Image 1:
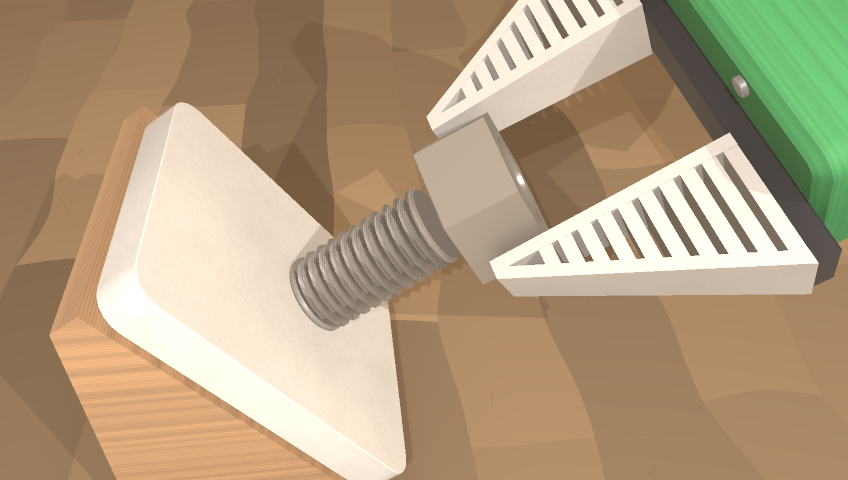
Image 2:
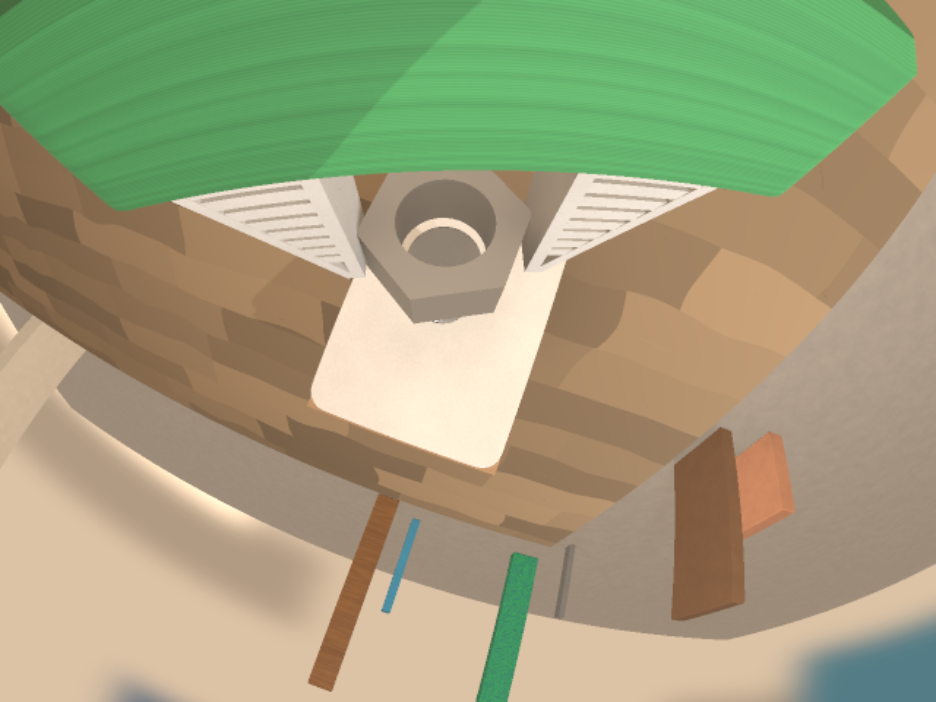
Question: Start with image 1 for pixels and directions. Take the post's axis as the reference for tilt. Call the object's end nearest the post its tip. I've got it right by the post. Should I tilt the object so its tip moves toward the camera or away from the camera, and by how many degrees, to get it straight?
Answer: Tip away from the camera, 4°
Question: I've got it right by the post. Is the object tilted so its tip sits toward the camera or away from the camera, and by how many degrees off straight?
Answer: Tip toward the camera, 4°
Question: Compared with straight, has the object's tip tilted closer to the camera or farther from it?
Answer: Closer to the camera.
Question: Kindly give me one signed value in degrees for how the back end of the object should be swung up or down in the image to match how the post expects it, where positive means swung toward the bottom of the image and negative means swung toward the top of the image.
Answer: -4°
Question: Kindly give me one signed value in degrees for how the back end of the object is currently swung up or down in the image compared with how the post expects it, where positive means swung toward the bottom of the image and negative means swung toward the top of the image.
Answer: +4°
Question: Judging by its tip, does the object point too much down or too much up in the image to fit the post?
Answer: up
